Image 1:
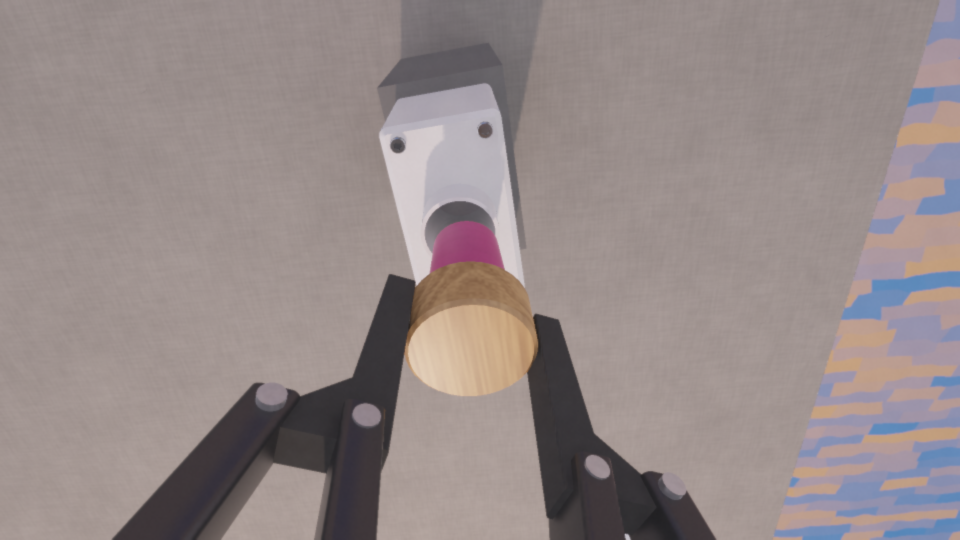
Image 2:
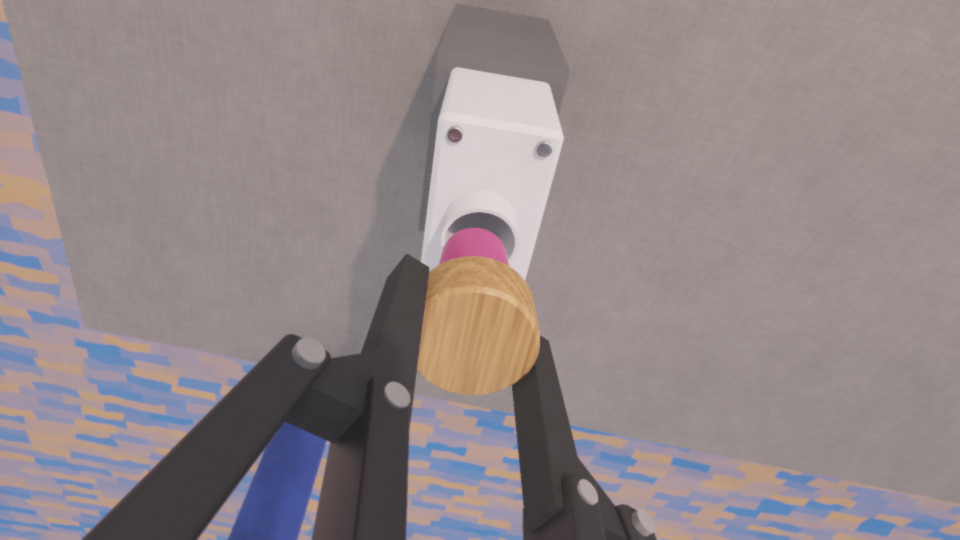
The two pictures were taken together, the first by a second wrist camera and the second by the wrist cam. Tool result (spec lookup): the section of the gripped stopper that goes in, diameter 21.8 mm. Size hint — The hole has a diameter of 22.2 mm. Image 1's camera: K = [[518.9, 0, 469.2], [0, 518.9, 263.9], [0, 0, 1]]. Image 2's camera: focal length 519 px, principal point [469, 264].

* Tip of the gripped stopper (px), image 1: [466, 249]
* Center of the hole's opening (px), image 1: [460, 234]
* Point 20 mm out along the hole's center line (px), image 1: [460, 264]
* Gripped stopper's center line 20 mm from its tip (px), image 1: [468, 291]
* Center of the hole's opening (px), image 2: [479, 242]
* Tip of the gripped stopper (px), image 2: [474, 257]
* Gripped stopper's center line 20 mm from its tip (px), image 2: [473, 292]
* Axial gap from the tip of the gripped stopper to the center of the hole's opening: 9.7 mm
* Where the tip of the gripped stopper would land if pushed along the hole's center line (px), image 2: [475, 239]
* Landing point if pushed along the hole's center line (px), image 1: [465, 235]
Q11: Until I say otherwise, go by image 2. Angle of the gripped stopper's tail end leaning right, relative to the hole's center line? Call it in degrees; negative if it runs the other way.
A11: +1
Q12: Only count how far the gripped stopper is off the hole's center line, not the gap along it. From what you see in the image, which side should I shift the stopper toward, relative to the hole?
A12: The right
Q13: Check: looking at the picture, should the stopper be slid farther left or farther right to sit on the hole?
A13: Farther right
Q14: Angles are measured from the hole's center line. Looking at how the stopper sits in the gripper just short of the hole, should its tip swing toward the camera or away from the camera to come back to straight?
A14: Its tip should swing 7° toward the camera.
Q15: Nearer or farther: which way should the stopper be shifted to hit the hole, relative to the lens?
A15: Farther
